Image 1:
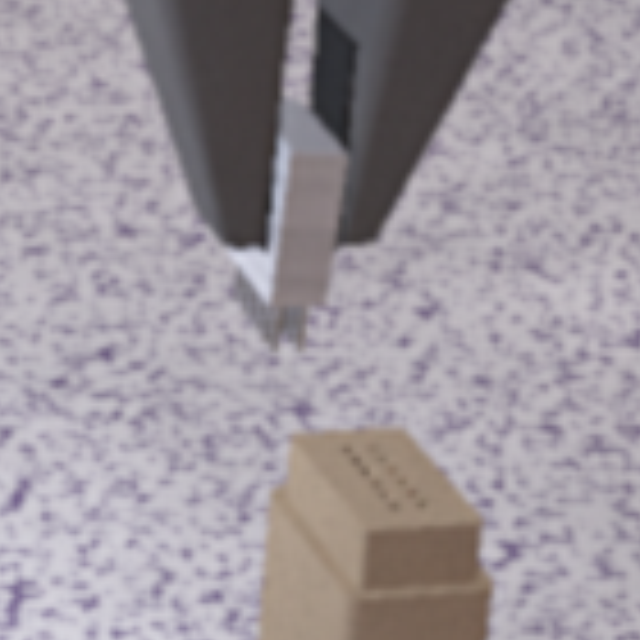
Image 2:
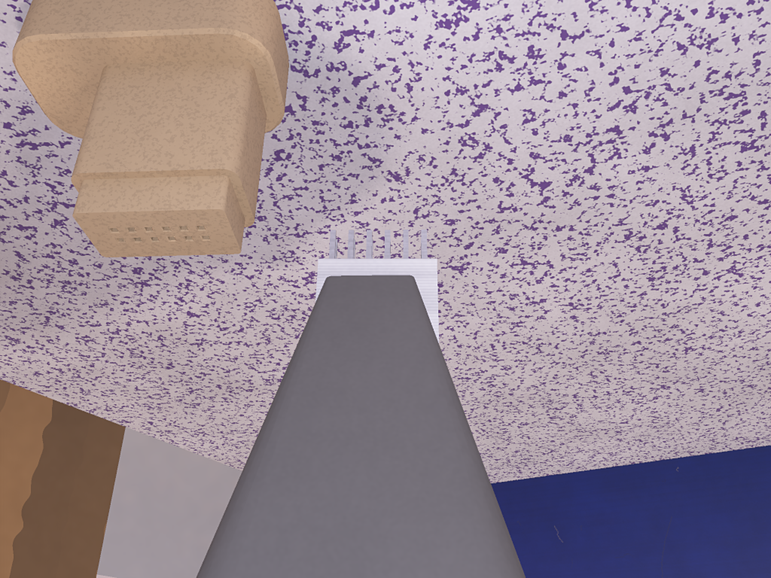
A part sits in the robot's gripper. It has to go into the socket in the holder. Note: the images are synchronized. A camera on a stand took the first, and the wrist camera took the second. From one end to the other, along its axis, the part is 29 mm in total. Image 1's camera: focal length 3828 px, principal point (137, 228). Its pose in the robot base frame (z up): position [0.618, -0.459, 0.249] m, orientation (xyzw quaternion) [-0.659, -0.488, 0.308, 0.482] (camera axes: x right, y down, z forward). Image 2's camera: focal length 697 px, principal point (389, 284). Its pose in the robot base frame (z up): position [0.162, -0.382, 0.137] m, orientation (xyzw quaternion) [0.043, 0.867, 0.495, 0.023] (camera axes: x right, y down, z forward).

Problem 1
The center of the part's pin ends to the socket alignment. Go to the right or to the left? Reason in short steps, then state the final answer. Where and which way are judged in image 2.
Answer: Tip at (378, 235), socket at (160, 234)
Gap along the axis ≈ 2.7 mm
Pushed straight in, it lands at (378, 224)
Its miss has a component of 216.7 px to the right
Scale that way ≈ 5.1 px/mm
Offset = 216.7 / 5.1 = 42.5 mm
Final answer: Left
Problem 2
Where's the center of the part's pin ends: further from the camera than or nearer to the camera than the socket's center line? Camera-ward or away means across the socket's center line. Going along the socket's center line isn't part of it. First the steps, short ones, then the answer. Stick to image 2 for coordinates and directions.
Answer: Image 2: tip at (378, 235), socket at (160, 234)
Image 1: tip at (266, 326), socket at (385, 476)
Let g be the gap along the axis, d the offset away from image 2's camera, and s the offset to the right in image 2
s ≈ 42.5 mm
In image 2 it looks -8.1 mm out along the axis: 0.84 g + 0.53 d - 0.09 s = -8.1
In image 1 it looks -17.8 mm across the axis (right is positive): 0.99 d - 0.14 s = -17.8
Solving: g = 2.5 mm, d = -12.0 mm
Final answer: Nearer
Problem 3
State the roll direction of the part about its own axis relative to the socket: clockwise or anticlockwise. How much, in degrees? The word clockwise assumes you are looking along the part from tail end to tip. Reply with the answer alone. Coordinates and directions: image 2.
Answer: 1 degree clockwise
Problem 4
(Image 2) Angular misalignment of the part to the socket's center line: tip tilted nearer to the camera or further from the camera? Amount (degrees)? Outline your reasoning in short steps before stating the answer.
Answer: Tip at (378, 235)
10 mm back along its center line: (377, 281)
If it were straight, that would be at (378, 279)
The difference has a component of 1.4 px further from the camera
At about 2.85 px/mm, that's 1.4 / 2.85 = 0.5 mm
Its tail end leans asin(0.5 / 10) = 3° that way, so its tip points nearer to the camera
Final answer: 3 degrees nearer
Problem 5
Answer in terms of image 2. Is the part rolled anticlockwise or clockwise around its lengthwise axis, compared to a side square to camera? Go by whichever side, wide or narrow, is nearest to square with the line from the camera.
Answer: Anticlockwise
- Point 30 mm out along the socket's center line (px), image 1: (406, 252)
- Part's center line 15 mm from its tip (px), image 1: (280, 222)
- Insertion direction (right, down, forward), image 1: [-0.06, 0.94, 0.34]
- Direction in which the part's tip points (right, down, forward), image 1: [-0.11, 0.93, 0.34]
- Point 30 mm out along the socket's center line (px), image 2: (132, 372)
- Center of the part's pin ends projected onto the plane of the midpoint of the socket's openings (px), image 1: (265, 344)
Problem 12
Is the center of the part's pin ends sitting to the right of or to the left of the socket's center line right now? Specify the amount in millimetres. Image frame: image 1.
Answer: 17.0 mm left
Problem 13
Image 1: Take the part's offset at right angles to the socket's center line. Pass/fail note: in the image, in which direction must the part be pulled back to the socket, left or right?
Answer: Right
